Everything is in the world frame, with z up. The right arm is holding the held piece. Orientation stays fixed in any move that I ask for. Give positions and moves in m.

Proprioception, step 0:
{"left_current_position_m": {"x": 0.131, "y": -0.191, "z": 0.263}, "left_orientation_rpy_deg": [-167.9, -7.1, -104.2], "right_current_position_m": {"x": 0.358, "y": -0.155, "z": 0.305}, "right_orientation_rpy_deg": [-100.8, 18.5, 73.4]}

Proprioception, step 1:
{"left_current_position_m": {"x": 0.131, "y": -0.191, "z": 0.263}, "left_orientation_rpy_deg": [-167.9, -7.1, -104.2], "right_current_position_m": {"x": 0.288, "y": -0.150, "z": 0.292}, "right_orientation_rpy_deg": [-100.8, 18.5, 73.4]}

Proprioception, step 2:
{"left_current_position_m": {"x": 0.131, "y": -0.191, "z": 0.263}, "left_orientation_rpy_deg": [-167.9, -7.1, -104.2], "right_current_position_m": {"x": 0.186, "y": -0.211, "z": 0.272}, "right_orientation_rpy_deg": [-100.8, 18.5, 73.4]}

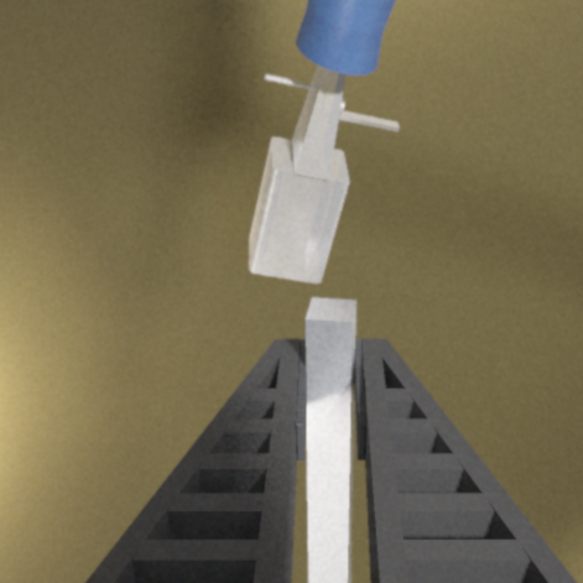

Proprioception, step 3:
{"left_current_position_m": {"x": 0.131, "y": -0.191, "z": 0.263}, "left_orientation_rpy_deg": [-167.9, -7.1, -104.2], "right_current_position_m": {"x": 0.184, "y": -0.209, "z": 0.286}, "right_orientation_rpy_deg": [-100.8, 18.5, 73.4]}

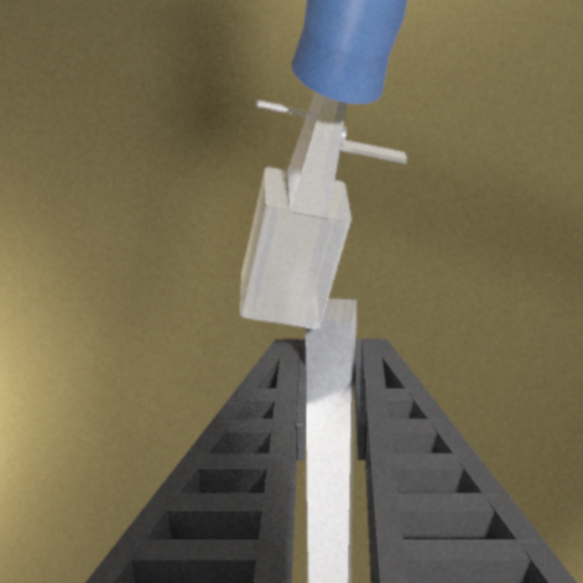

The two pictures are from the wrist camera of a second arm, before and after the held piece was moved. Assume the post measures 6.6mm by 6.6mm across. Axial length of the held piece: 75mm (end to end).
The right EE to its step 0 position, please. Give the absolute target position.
{"x": 0.358, "y": -0.155, "z": 0.305}

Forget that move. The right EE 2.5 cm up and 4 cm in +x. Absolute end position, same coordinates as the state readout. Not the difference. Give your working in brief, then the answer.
Now at {"x": 0.184, "y": -0.209, "z": 0.286}
Move by {"x": 0.040, "y": 0.000, "z": 0.025}
x: 0.184 + 0.040 = 0.224
y: -0.209 + 0.000 = -0.209
z: 0.286 + 0.025 = 0.311
Answer: {"x": 0.224, "y": -0.209, "z": 0.311}
